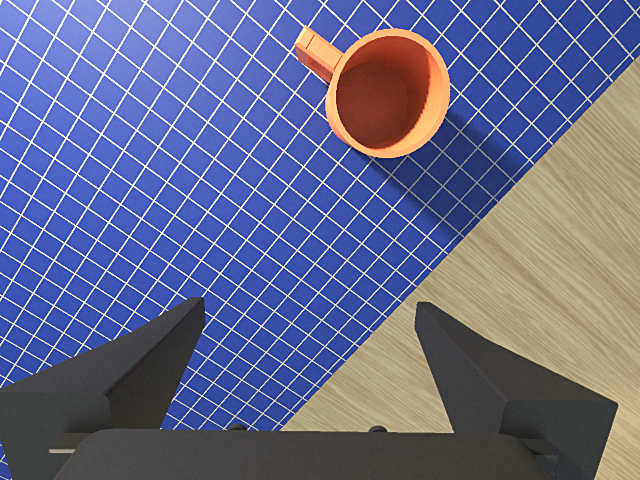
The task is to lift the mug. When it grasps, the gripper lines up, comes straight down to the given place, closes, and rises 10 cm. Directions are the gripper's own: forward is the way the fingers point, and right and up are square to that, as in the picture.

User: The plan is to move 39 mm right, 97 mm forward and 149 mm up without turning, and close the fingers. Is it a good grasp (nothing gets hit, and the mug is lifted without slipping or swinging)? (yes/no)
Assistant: no

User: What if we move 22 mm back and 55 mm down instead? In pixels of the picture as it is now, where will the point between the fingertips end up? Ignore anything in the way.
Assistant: (307, 442)

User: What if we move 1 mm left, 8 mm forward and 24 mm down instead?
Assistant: (308, 345)

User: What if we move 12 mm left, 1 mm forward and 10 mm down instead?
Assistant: (285, 330)

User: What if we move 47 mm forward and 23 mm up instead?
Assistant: (312, 237)

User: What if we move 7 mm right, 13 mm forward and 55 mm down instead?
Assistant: (321, 389)

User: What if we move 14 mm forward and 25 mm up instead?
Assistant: (312, 253)

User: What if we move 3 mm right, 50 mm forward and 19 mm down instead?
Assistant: (316, 299)

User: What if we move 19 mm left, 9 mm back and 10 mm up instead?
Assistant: (269, 300)
